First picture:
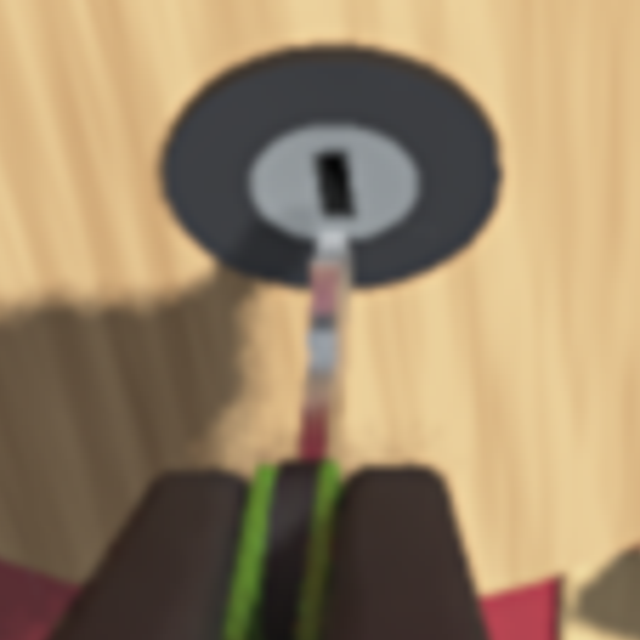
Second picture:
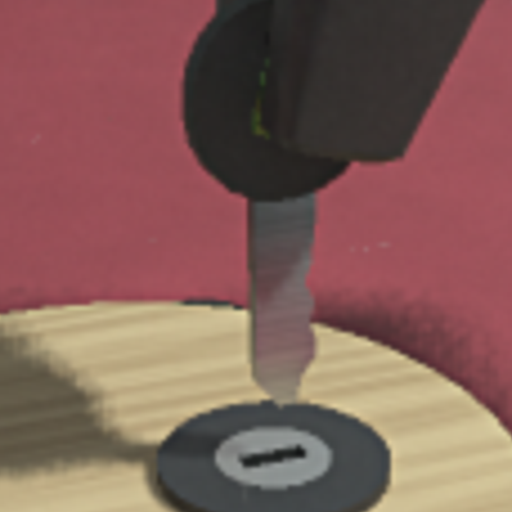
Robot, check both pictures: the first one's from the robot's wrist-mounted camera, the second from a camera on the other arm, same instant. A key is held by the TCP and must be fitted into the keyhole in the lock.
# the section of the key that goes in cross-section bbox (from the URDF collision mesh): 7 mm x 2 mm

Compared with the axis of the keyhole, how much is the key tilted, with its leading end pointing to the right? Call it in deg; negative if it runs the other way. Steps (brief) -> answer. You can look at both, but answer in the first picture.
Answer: Leading end at (334, 240)
20 mm back along its center line: (319, 455)
If it were straight, that would be at (337, 454)
The difference has a component of 17.5 px to the left
At about 14.36 px/mm, that's 17.5 / 14.36 = 1.2 mm
Its tail end leans asin(1.2 / 20) = 3° that way, so its leading end points to the right
Final answer: +3
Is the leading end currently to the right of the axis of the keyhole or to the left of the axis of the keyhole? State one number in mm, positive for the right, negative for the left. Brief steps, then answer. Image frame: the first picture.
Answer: Leading end at (334, 240), keyhole at (334, 184)
Gap along the axis ≈ 6.9 mm
Pushed straight in, it lands at (334, 174)
Its miss has a component of 0.3 px to the left
Scale that way ≈ 12.82 px/mm
Offset = 0.3 / 12.82 = 0.0 mm
Final answer: 0.0
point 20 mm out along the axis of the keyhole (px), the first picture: (336, 386)
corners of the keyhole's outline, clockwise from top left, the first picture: (312, 151), (347, 149), (356, 216), (322, 218)
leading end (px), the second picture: (284, 400)
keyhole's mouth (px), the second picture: (273, 457)
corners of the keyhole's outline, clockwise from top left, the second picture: (237, 457), (300, 445), (309, 456), (245, 469)
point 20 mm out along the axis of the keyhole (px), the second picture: (274, 291)
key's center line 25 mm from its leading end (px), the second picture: (281, 175)
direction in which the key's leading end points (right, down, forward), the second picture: [0.04, 0.82, 0.57]
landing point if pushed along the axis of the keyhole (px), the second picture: (283, 455)
